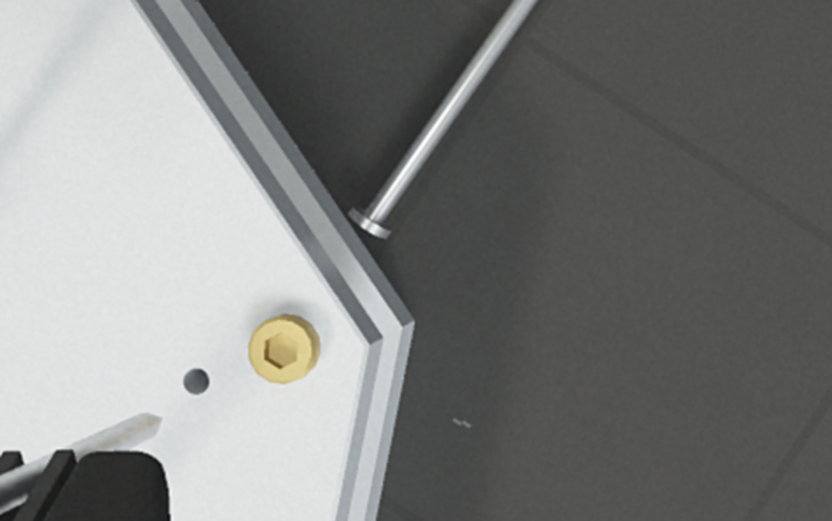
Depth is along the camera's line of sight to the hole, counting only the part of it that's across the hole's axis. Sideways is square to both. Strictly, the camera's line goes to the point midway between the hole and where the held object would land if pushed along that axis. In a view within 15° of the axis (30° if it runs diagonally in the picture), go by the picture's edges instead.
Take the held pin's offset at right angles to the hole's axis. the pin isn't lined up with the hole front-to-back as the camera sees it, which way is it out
forward, toward the camera

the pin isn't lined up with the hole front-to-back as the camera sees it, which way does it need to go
back, away from the camera
